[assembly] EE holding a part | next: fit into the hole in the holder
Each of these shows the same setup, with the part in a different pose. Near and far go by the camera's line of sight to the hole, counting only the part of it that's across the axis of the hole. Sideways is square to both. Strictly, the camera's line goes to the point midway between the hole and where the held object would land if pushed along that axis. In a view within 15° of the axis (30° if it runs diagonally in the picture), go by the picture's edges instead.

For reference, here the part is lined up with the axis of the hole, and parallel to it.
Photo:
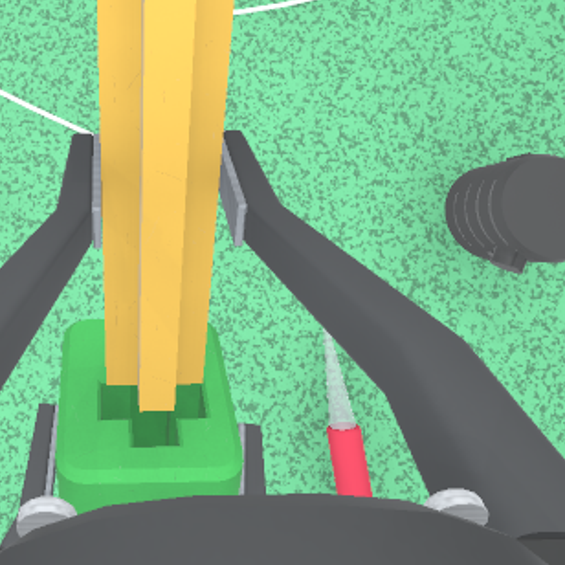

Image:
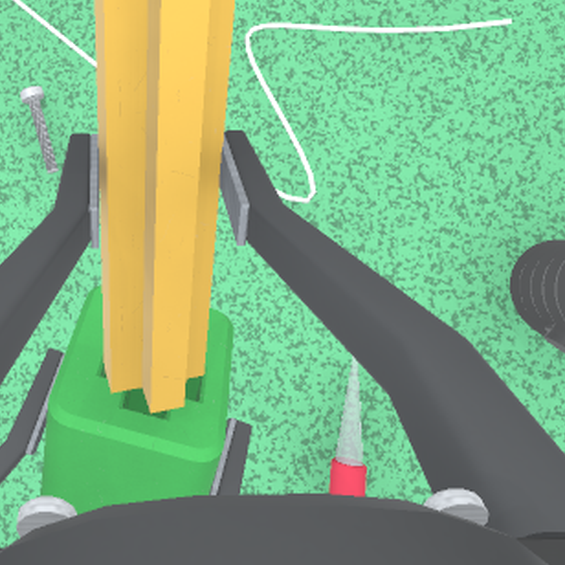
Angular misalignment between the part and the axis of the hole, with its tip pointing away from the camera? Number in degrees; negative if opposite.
0
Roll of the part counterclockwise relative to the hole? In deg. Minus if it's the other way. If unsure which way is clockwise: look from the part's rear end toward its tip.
25
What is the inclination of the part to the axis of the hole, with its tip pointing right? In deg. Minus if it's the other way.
7

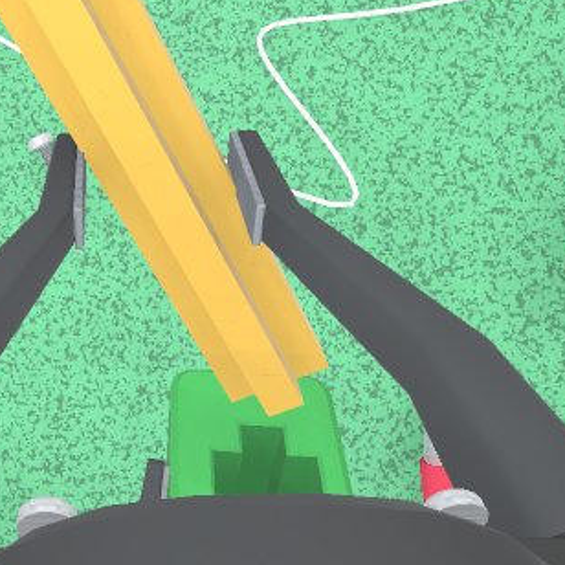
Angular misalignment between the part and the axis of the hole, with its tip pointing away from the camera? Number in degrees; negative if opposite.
-3
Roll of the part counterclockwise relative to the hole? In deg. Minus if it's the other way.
5
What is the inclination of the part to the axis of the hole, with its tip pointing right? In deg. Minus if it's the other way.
31
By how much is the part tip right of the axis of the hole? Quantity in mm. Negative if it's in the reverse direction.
-3.5

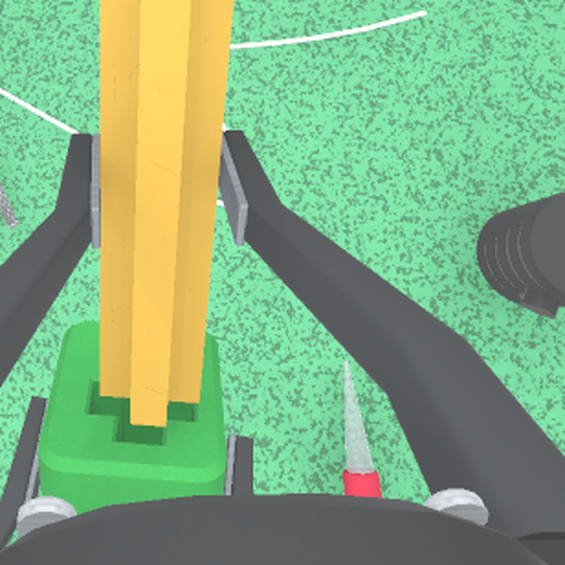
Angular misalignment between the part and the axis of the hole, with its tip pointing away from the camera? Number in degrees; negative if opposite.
0
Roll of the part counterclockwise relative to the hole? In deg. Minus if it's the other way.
0
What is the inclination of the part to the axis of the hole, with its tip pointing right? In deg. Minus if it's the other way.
-1
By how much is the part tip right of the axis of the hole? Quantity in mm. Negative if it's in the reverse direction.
2.0

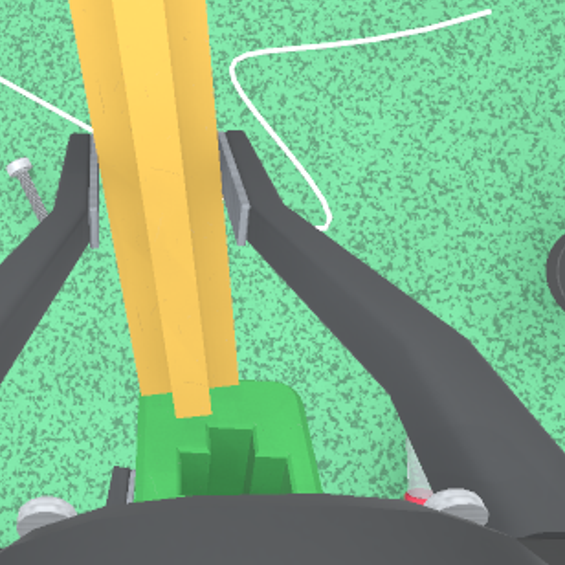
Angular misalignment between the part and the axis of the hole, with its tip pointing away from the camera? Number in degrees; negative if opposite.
-1
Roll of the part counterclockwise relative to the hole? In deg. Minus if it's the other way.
5
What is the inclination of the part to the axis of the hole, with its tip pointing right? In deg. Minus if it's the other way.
8
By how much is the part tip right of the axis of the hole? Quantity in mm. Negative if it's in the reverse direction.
-14.7

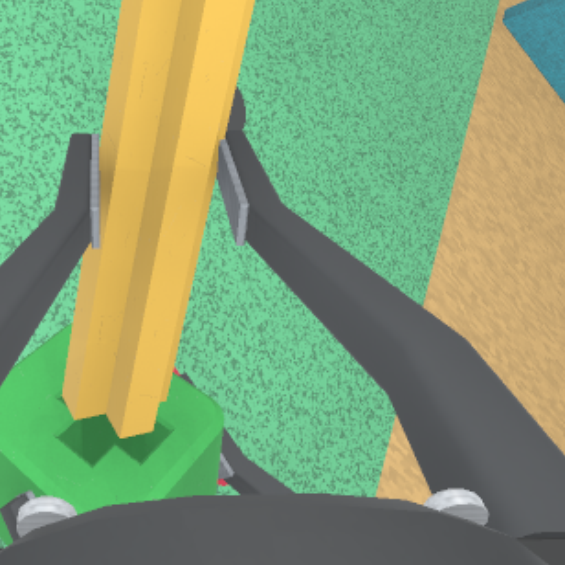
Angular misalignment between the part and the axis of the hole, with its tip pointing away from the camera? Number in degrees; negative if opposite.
-10
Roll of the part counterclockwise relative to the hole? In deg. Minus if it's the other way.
-24
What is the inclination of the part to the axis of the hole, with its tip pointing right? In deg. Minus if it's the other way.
-9
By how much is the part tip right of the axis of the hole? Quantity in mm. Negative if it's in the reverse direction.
0.5

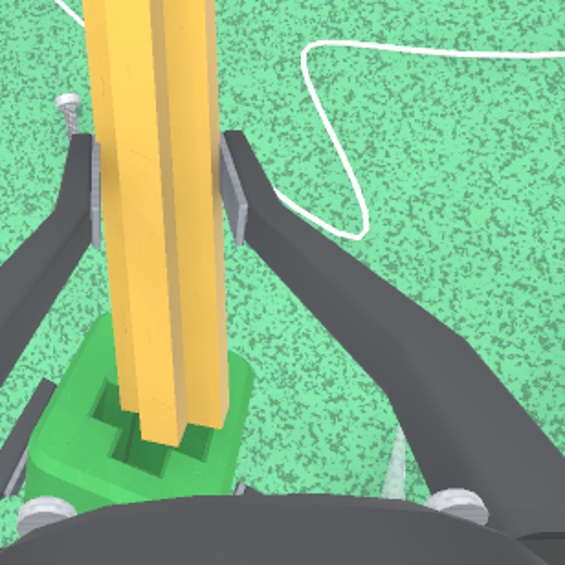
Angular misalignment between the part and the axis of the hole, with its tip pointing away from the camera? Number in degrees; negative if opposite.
-10
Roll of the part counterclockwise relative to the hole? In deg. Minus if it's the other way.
-2
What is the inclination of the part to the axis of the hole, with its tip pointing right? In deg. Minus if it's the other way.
14
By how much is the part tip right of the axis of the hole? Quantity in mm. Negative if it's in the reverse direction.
4.8
